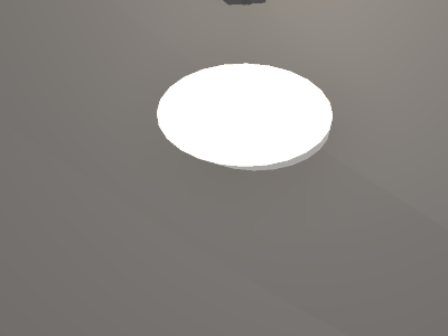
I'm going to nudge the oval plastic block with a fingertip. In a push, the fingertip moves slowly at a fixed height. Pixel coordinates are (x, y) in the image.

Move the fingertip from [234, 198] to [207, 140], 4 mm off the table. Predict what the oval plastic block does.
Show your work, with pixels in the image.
In the image, it goes mostly up.
The center of mass is at [250, 120]. Projected to the push's height, it's at [253, 124].
The push's line passes left of the center of mass.
Pushing up, left of the center of mass, turns it clockwise.
Answer: It slides, and turns clockwise by about 25° (seen from above).
